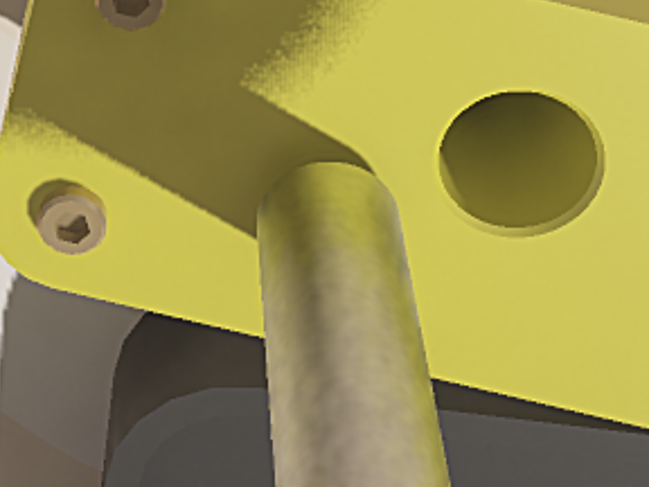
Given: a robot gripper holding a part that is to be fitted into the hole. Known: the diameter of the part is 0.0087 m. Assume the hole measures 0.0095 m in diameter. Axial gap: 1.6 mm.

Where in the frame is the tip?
(328, 222)
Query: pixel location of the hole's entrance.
(518, 164)
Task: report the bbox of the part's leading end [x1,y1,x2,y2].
[257, 162, 399, 281]
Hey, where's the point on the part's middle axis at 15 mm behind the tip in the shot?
(350, 396)
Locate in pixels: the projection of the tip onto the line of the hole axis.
(522, 178)
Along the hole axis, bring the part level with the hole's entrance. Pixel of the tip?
(326, 207)
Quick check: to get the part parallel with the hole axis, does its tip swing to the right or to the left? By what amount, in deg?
1.2 degrees right
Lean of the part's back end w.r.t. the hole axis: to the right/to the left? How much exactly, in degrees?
1.2 degrees right
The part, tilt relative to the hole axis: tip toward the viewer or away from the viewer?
toward
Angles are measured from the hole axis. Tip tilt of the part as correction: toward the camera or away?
As correction, the tip should be tilted 2.5° away from the camera.
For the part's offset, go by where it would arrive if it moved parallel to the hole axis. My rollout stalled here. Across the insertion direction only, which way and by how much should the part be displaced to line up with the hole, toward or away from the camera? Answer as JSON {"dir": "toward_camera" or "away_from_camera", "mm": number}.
{"dir": "toward_camera", "mm": 1.2}
